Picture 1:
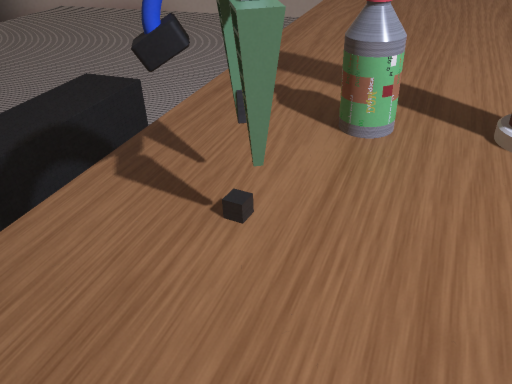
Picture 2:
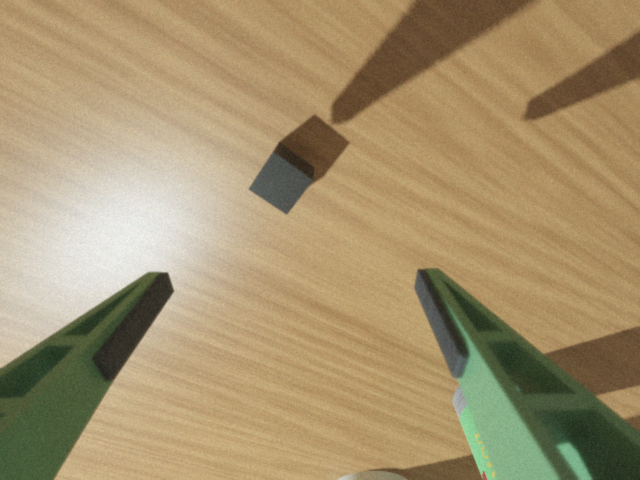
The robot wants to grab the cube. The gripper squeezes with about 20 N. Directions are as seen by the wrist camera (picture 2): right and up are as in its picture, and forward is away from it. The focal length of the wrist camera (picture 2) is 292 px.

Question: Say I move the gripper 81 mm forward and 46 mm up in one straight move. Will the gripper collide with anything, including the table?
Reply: Yes

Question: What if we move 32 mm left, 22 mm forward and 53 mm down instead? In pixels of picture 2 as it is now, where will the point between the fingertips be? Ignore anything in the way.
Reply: (216, 408)

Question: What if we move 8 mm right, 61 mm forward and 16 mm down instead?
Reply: (319, 294)

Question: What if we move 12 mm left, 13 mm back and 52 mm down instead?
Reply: (245, 476)

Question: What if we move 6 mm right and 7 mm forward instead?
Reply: (312, 276)
